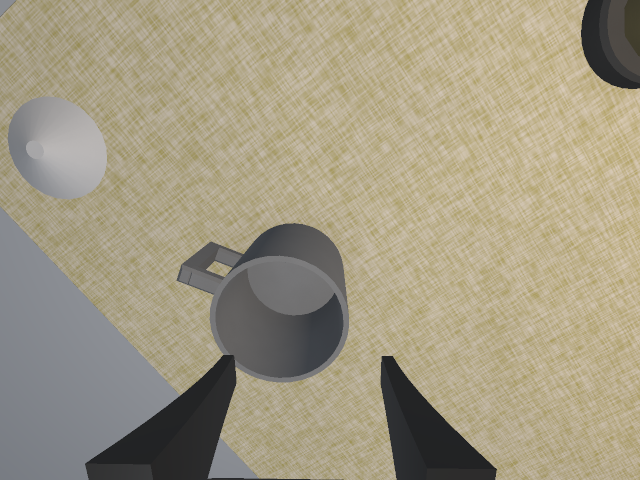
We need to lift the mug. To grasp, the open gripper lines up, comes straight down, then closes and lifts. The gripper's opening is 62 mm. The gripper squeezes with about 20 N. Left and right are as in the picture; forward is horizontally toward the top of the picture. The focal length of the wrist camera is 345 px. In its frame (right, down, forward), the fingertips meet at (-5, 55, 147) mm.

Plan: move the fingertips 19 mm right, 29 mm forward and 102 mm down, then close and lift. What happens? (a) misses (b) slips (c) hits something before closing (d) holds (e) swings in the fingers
c

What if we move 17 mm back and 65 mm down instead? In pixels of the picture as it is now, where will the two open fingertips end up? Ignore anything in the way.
(264, 327) and (364, 327)

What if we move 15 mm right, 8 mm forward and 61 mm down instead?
(287, 293) and (392, 293)

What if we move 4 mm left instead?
(226, 368) and (371, 369)

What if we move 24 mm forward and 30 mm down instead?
(248, 288) and (374, 287)
